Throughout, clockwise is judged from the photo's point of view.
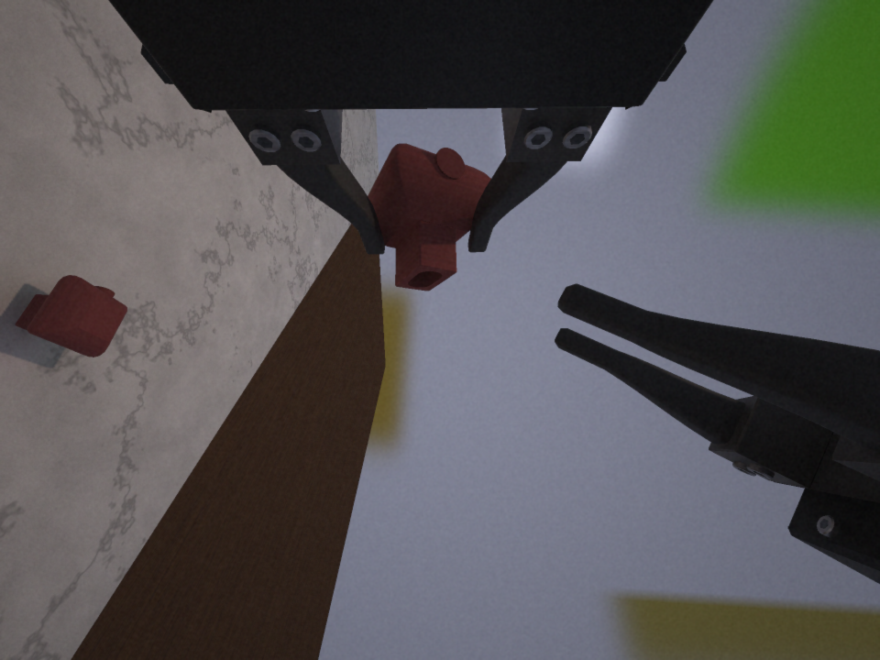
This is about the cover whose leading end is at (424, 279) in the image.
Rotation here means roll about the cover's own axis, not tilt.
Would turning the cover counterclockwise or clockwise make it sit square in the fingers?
Counterclockwise
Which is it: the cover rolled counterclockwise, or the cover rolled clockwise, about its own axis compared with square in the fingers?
Clockwise
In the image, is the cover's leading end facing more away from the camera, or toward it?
Toward
